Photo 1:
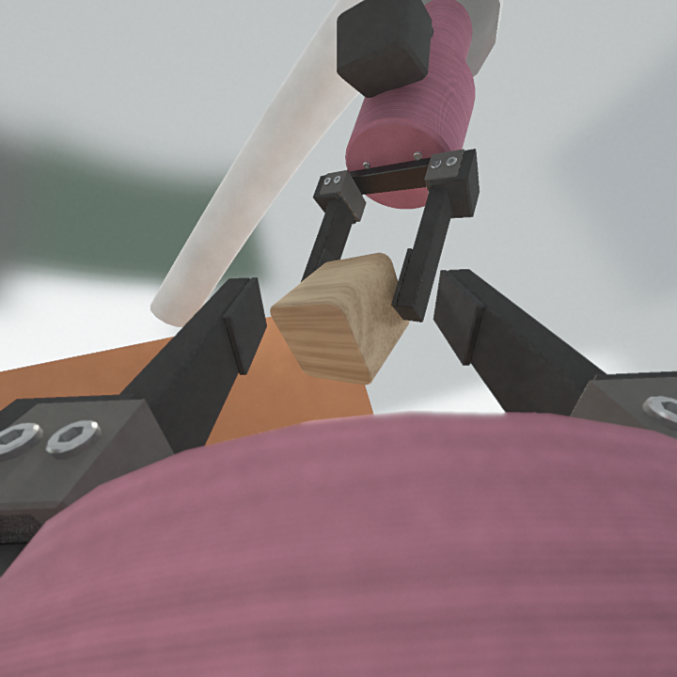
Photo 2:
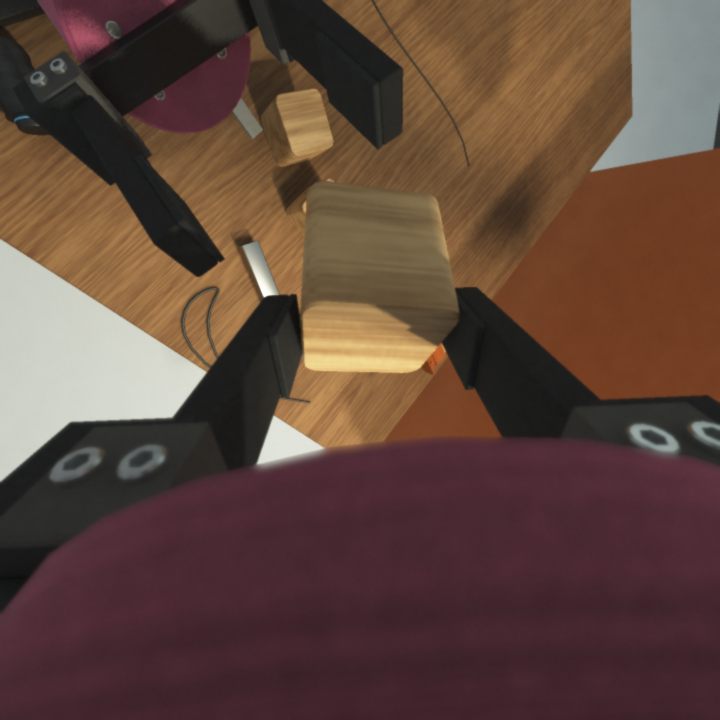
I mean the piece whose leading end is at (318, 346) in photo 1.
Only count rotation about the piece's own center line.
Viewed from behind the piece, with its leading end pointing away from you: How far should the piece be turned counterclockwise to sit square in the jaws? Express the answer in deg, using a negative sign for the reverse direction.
10.0

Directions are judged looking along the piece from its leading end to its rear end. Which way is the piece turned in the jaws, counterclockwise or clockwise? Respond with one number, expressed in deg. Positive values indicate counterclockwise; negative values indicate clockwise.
10.0
